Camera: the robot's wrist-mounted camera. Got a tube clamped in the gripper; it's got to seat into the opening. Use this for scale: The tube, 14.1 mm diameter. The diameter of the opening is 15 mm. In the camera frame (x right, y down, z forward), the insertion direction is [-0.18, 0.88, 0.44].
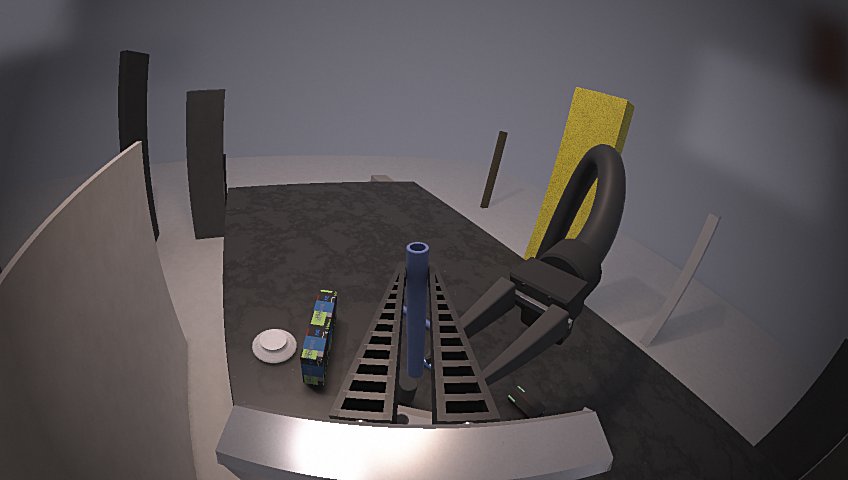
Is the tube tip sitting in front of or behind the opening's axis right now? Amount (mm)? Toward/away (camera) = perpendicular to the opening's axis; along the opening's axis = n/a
3 mm behind
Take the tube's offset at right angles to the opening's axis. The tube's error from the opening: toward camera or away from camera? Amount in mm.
Away from camera, 3 mm.
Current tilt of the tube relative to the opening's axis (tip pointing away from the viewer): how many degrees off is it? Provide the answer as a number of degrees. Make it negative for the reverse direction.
3
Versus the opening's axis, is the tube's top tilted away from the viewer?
no
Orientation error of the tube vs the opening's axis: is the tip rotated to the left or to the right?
right
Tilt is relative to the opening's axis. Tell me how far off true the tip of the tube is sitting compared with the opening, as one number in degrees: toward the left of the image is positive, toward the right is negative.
-9°
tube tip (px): (415, 371)
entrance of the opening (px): (402, 419)
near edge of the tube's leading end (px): (413, 377)
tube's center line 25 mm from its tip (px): (415, 353)
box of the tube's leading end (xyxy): [407, 365, 423, 378]
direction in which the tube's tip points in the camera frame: [-0.03, 0.88, 0.47]
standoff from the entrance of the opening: 82 mm
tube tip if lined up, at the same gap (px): (415, 374)
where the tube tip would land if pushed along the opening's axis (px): (402, 417)
